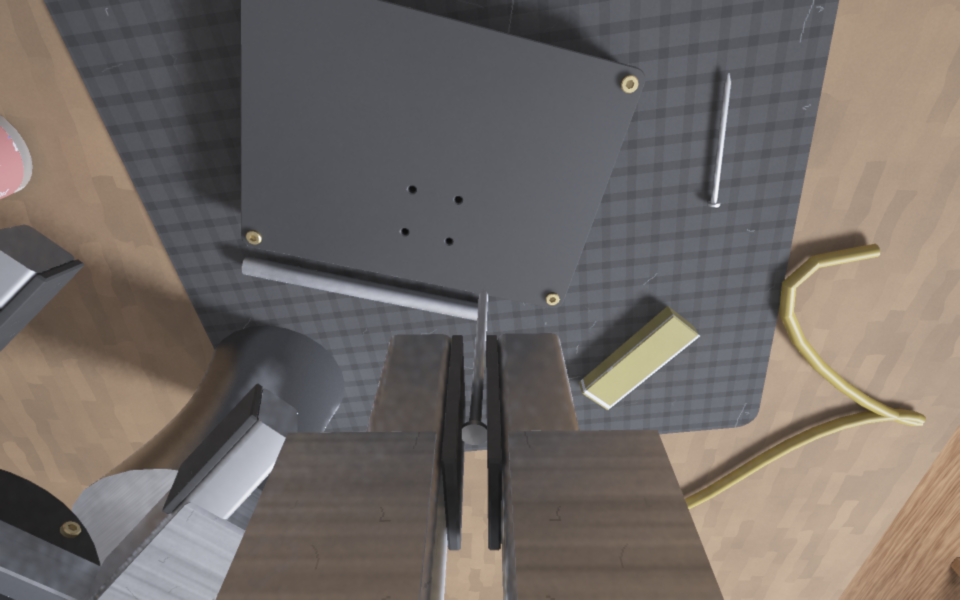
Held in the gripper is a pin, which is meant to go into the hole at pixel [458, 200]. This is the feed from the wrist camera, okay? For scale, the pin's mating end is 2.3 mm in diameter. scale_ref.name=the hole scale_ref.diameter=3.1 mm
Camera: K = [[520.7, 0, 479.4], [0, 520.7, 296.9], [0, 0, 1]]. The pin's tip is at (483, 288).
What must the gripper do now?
Swing the pin's tail end 2° to the right, pivoting on its leading end. Shift the pin 9.7 mm to the left and 3.8 mm further from the camera. Then guide it straight in.
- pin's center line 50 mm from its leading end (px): (474, 426)
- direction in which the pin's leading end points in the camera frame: [0.04, -0.52, 0.86]
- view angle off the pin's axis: 30°
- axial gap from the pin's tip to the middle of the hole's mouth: 74.5 mm
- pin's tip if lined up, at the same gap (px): (446, 299)
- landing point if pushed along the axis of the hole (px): (483, 192)
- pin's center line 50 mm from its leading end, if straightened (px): (484, 426)
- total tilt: 2°
